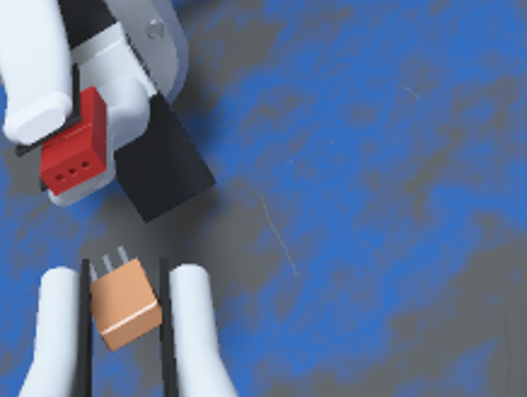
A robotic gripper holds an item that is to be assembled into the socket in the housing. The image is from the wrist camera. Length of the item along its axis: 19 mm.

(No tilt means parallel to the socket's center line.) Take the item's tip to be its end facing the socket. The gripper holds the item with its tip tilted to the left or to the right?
The tip is tilted to the left.

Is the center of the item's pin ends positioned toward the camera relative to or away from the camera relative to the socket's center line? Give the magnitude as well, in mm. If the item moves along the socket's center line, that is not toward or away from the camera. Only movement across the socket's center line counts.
Toward, 1 mm

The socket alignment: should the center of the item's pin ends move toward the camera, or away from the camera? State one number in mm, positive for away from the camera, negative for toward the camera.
1

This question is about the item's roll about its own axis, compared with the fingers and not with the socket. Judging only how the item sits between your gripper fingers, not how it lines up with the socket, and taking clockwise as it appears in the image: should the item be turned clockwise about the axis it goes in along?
Yes

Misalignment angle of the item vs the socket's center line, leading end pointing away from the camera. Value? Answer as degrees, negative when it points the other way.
7

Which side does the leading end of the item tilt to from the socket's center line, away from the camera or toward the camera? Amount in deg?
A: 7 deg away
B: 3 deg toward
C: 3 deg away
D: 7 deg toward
A
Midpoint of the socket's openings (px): [72, 171]
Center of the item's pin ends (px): [105, 257]
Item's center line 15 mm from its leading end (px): [127, 310]
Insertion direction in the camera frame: [-0.02, -0.51, 0.86]
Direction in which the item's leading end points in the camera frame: [-0.22, -0.39, 0.89]
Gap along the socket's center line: 25 mm
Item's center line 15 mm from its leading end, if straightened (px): [104, 323]
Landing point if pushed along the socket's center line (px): [107, 169]
